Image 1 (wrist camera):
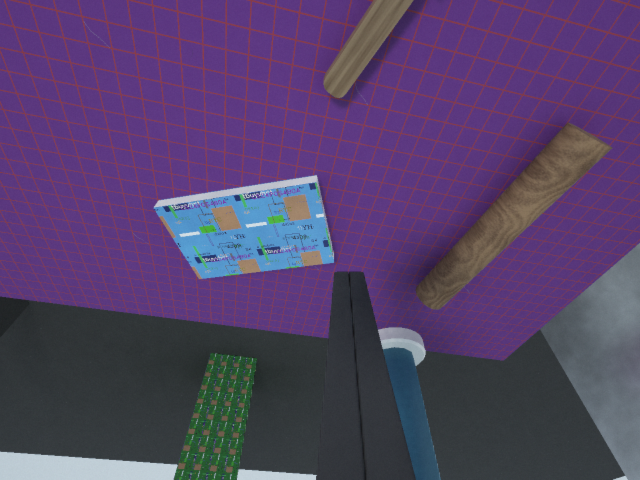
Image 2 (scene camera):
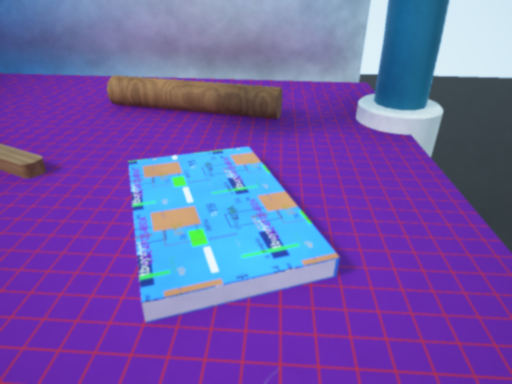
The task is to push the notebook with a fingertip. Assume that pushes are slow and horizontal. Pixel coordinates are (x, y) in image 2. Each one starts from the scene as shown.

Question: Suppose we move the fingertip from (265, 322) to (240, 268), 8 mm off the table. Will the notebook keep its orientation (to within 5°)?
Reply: Yes.

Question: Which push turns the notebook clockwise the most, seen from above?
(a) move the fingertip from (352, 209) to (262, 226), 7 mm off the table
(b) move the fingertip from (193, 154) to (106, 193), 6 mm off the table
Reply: (a)

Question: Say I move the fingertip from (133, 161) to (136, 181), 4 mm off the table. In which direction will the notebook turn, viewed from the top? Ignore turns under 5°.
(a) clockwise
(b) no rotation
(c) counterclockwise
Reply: c

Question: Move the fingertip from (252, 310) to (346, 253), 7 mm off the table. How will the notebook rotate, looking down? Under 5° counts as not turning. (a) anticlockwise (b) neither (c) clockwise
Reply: a

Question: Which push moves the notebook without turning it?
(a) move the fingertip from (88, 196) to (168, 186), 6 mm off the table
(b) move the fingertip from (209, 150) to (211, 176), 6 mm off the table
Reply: (b)
